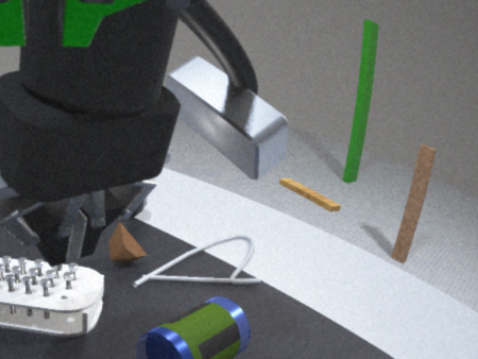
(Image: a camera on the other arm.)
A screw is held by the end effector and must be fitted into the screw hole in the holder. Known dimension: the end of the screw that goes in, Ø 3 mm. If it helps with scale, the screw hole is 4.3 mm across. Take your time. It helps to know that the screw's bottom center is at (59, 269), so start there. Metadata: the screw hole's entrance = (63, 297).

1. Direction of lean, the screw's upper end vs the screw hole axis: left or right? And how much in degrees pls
Can't tell exactly from this view: somewhere between 9° left and 35° right. A closer look or another angle would help.
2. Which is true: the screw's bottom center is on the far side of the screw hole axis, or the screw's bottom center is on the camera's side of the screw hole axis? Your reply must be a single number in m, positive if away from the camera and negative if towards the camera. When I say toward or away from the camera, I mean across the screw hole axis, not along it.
-0.0010
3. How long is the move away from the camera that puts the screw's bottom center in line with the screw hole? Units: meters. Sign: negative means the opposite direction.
0.0010
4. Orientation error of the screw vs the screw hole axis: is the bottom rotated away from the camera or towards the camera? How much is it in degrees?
Unclear from this view: probably between 22° towards and 32° away. A closer look or another angle would help.
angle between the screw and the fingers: 0°
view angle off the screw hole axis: 58°
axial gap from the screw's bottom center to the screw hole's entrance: 0.0180 m
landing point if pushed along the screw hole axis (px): (60, 298)
